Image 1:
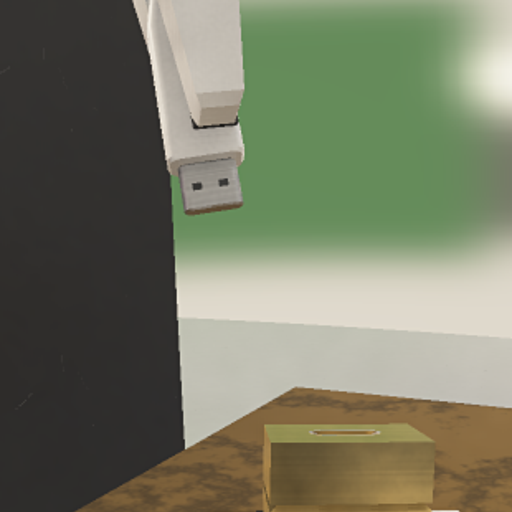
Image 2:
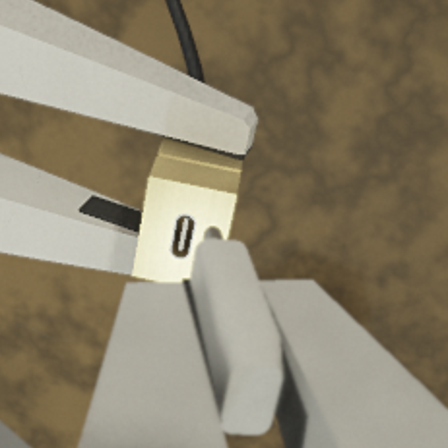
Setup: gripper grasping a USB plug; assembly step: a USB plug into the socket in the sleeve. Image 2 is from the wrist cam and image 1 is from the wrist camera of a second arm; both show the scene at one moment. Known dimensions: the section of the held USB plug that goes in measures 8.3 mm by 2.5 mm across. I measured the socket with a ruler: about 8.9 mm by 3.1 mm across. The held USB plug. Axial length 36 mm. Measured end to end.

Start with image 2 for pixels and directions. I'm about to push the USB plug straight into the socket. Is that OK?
No. Tilt the USB plug's rear end 12° left and 10° away from the camera, pivoting on its tip. Shift the USB plug 4.5 mm left and 17.8 mm away from the camera. Then push it straight in.
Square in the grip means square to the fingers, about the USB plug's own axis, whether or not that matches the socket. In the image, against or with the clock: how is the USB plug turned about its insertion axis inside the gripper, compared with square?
with the clock
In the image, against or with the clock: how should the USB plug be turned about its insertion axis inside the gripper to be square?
against the clock
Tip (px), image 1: (214, 209)
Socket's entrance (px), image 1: (345, 432)
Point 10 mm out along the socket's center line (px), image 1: (346, 358)
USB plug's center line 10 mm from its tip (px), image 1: (203, 145)
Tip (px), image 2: (208, 252)
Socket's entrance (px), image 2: (182, 236)
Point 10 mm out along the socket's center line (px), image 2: (174, 267)
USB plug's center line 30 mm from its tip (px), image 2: (242, 371)
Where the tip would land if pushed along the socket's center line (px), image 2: (230, 155)
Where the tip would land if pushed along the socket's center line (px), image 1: (214, 427)
